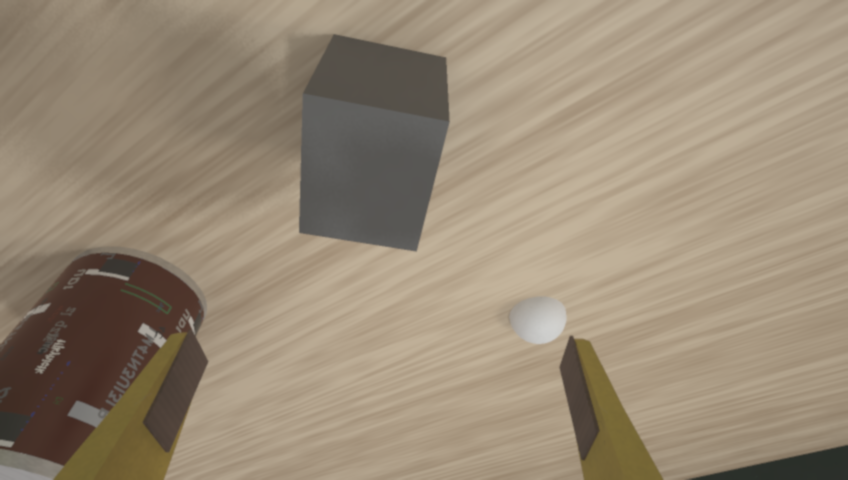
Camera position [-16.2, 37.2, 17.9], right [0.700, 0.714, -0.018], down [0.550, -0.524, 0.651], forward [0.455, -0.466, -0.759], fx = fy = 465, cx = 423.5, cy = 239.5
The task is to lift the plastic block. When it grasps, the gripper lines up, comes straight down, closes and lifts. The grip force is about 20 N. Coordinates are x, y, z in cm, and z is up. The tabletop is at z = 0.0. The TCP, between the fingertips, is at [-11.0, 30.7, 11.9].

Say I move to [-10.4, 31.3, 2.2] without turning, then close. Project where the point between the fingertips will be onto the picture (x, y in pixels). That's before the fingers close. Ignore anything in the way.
[425, 133]

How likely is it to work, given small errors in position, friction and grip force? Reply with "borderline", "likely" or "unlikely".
borderline

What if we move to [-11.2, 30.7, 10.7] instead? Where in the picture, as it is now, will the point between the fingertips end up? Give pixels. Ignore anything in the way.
[380, 302]

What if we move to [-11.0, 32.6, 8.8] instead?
[445, 213]
